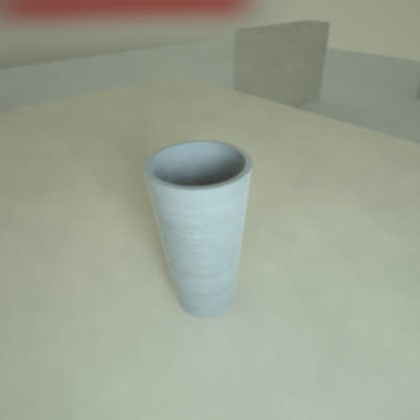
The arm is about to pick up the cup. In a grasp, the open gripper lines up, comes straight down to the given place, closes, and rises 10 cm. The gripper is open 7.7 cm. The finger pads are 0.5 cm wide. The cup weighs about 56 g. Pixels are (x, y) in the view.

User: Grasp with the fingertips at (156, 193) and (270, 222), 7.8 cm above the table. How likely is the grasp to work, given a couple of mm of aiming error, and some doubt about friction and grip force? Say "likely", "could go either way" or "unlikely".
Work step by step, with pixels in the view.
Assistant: Way in: clear.
The fingers overlap it by 3.0 cm from their tips.
Width at the pads: 5.9 cm
Once gripped, the pads press on it head-on.
Weight: about 56 g
Center of mass: (202, 237), 0.2 cm horizontally from the middle of where it's gripped
The pads can hold that.
Answer: likely
